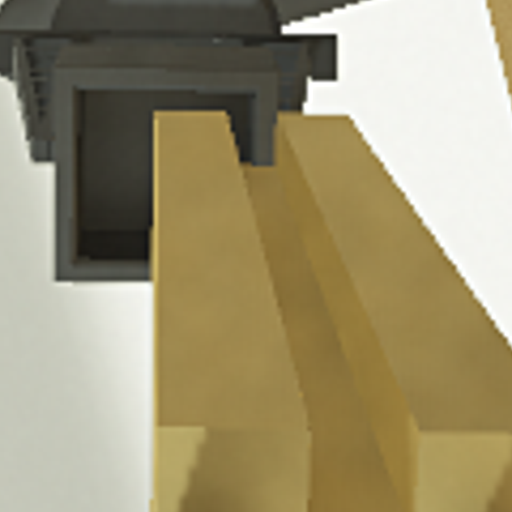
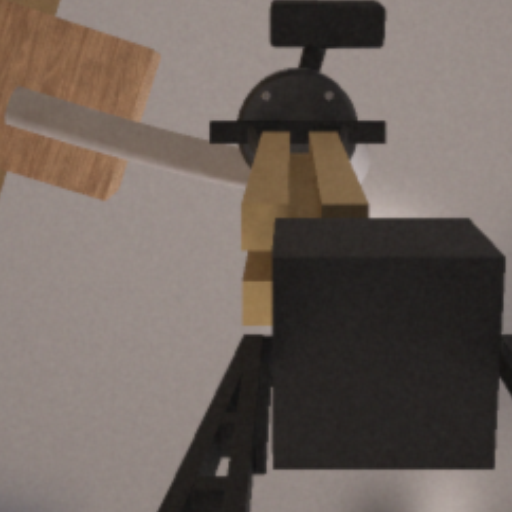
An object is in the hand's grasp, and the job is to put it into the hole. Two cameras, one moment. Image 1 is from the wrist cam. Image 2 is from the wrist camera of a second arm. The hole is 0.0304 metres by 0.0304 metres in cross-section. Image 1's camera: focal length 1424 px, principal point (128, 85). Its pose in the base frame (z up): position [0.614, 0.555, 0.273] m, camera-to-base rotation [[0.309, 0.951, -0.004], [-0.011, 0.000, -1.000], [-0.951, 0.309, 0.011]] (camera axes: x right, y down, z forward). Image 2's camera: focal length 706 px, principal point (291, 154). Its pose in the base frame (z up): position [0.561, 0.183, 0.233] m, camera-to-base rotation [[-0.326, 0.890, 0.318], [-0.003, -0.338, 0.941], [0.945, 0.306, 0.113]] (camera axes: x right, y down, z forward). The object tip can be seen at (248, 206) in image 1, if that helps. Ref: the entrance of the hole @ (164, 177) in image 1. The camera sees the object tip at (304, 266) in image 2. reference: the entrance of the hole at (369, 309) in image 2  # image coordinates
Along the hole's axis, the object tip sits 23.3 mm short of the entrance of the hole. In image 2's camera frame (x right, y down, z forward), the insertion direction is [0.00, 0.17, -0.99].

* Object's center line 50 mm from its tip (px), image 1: (275, 311)
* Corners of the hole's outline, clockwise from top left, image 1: (77, 89), (255, 92), (250, 263), (76, 260)
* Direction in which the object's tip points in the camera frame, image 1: [0.02, -0.17, 0.98]
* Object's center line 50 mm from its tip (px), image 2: (301, 212)
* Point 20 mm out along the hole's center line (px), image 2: (360, 275)
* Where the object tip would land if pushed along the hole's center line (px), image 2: (307, 303)
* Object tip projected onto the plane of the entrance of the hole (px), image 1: (239, 171)
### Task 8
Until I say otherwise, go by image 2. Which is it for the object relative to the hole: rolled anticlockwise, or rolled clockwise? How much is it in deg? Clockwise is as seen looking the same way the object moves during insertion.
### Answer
0.0°
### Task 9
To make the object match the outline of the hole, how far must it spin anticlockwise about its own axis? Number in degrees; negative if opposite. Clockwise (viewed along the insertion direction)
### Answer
0.0
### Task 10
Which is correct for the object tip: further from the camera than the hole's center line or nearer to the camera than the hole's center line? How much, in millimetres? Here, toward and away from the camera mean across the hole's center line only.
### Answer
Nearer, 3.4 mm
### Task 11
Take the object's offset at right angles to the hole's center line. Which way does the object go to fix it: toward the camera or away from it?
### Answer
Away from the camera, 3.4 mm.
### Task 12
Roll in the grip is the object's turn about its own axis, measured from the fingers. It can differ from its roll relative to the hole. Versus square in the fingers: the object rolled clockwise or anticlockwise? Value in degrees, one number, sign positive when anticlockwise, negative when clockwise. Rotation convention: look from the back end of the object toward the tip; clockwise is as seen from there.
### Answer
0.0
